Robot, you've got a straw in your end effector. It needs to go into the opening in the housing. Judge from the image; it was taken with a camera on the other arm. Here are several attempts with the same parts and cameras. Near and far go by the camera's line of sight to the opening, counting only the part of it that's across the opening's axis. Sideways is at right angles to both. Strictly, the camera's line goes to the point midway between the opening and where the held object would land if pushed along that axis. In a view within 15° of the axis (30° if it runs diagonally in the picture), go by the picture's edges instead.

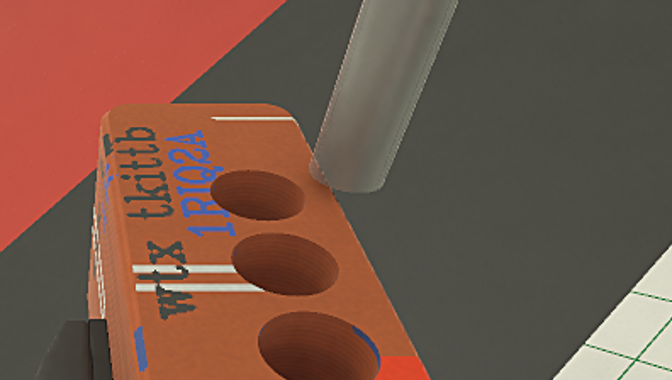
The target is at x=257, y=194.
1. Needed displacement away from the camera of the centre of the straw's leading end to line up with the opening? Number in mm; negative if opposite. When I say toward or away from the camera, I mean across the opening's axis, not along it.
-6.8
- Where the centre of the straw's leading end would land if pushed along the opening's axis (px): x=343, y=182
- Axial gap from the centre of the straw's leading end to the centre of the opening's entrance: 1.1 mm

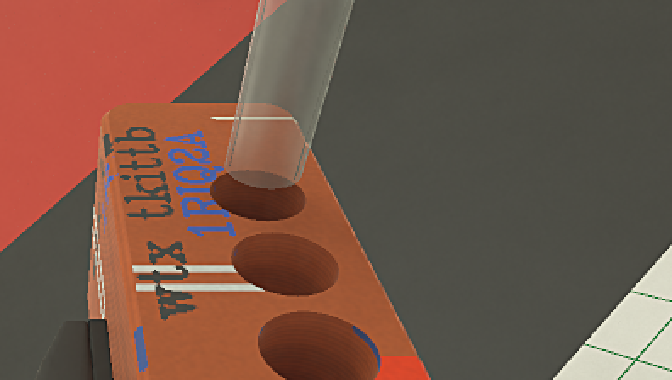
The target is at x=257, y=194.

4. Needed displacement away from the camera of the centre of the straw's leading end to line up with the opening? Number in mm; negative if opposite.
-0.1
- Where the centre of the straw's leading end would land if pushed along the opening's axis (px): x=256, y=193
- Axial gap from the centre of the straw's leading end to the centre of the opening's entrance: 3.3 mm
